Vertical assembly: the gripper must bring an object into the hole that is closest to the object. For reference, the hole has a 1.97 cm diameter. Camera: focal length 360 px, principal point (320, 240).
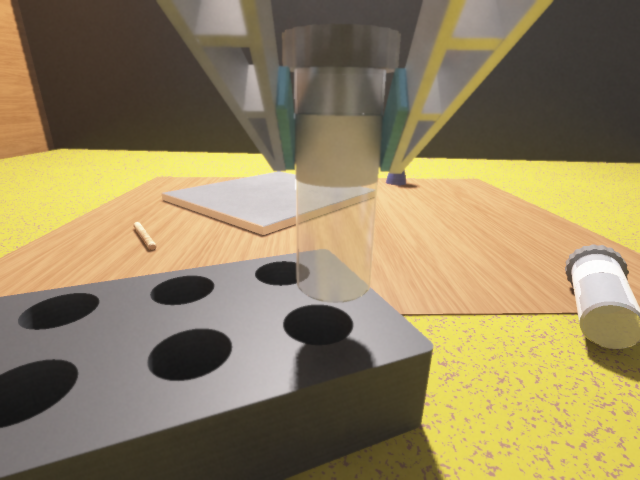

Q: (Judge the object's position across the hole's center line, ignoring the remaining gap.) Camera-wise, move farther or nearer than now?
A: Farther

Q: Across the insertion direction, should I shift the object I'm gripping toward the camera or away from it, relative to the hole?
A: I should shift it away from the camera.

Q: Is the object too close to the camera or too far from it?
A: Too close

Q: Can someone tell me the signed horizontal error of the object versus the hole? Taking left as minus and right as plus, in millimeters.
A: +4 mm
